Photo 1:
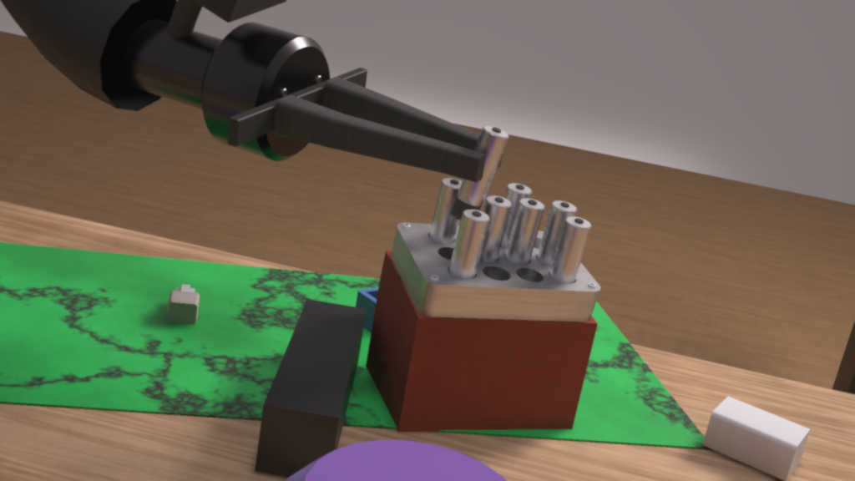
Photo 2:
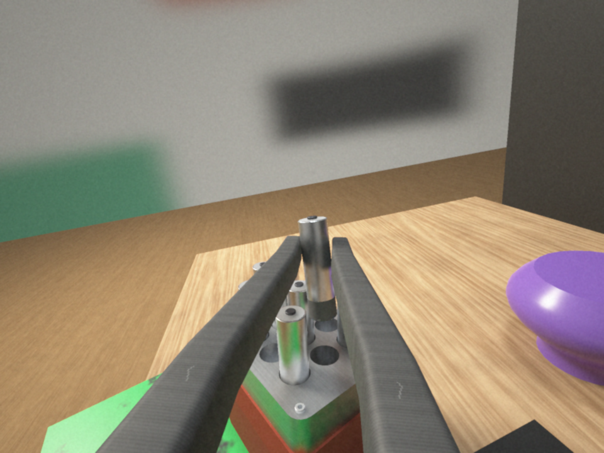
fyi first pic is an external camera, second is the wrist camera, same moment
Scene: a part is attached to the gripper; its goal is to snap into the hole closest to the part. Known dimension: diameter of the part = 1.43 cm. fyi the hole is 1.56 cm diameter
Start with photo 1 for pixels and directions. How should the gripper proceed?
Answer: Tilt the part's back end 7° left and 2° closer to the camera, pivoting on its tip. Move the part 1.2 mm left. Then slide it straight in.
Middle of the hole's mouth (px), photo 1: [451, 253]
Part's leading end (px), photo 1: [463, 216]
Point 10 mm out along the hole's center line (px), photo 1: [455, 237]
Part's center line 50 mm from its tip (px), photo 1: [496, 131]
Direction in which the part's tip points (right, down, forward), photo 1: [-0.32, 0.86, 0.39]
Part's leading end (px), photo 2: [323, 315]
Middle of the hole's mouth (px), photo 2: [324, 354]
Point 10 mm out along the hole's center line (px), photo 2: [323, 338]
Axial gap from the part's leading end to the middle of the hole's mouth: 23.0 mm
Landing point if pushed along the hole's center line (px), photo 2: [324, 353]
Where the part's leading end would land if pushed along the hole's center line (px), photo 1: [453, 254]
